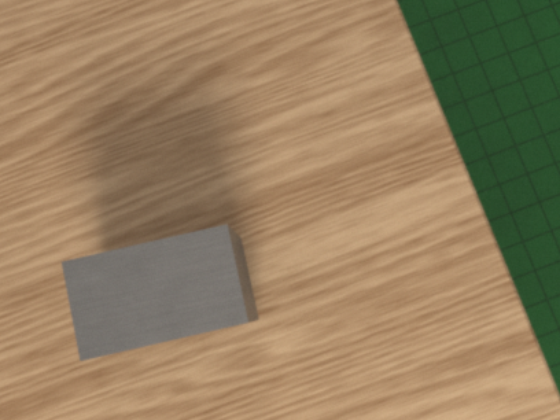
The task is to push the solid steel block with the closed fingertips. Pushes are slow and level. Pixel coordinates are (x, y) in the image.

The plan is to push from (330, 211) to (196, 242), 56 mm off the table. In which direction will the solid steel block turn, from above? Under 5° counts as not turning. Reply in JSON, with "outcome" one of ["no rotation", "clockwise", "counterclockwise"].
{"outcome": "counterclockwise"}
